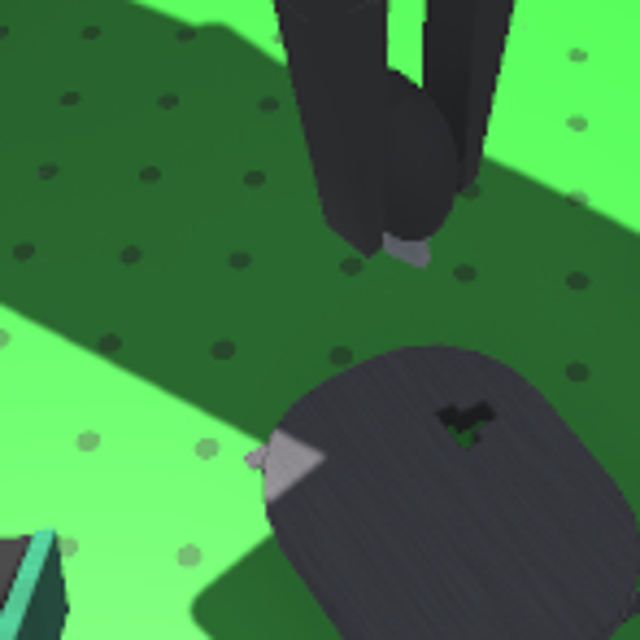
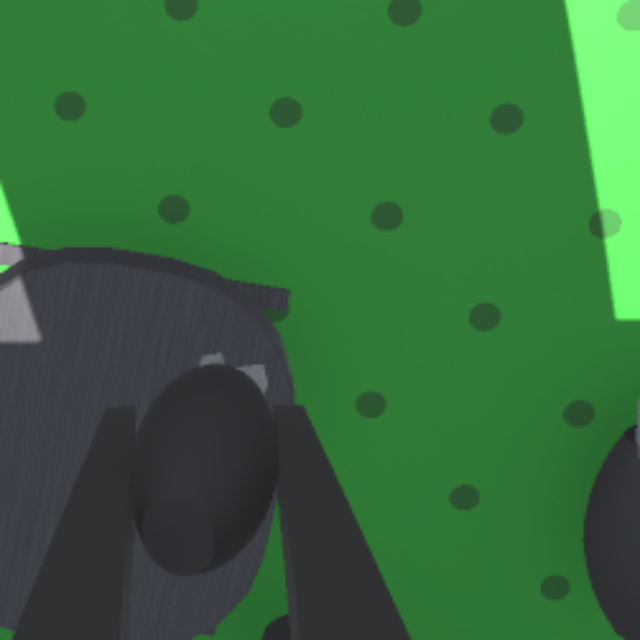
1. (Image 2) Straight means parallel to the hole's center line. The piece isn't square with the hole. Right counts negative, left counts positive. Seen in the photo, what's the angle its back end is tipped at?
11°

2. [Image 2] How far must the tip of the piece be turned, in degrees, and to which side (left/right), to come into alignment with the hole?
11 degrees, left

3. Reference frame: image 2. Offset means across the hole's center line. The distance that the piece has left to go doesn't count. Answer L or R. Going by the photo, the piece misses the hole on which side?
R

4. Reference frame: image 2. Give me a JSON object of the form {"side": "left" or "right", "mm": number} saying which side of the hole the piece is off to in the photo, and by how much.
{"side": "right", "mm": 4.6}

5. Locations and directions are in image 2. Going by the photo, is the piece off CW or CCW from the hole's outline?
It's off 24° CCW.

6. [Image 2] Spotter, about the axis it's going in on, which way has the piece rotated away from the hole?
Counterclockwise

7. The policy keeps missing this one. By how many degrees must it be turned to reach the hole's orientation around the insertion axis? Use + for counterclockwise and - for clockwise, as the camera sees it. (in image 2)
-24°

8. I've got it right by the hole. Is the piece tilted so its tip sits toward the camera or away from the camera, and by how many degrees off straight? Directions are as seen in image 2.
Tip away from the camera, 2°

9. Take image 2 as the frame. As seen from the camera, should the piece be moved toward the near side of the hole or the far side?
far

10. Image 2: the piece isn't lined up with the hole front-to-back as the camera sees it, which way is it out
forward, toward the camera

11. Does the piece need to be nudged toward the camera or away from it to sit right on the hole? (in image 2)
Away from it
